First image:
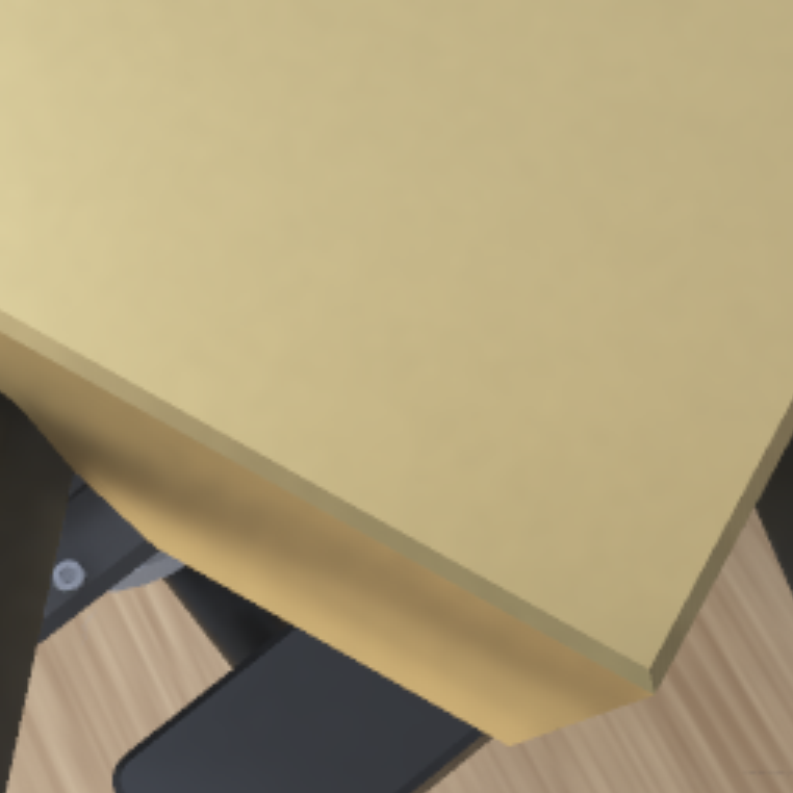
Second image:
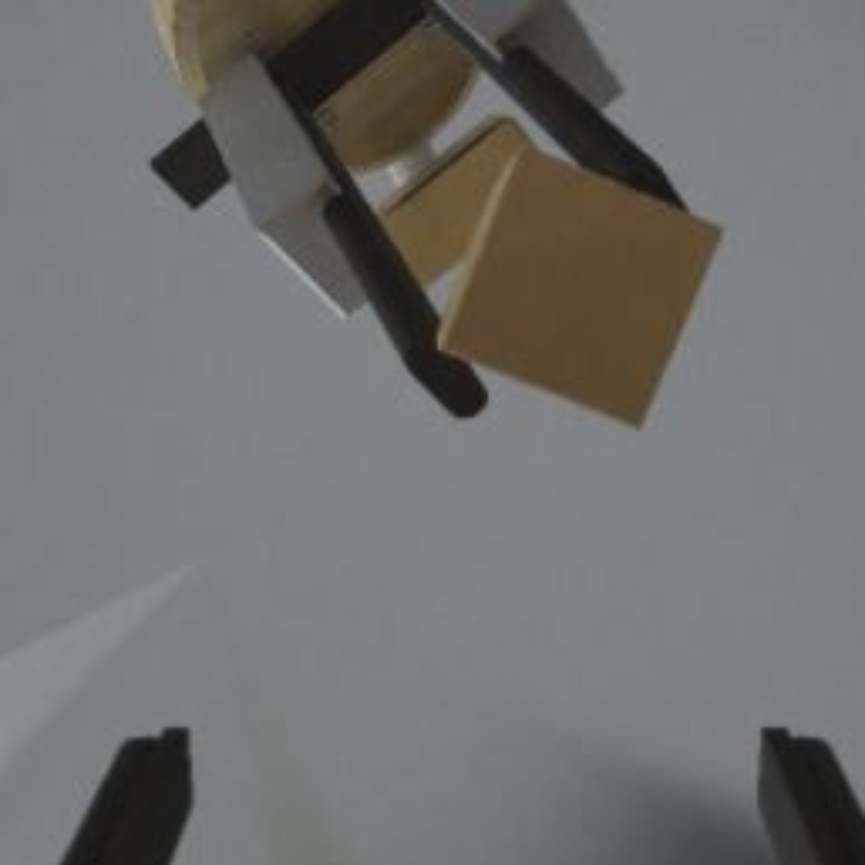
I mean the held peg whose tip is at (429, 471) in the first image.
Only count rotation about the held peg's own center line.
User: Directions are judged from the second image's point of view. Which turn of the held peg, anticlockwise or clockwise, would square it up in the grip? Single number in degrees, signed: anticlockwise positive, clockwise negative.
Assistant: -29
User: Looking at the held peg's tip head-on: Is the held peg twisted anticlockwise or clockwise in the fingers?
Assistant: anticlockwise
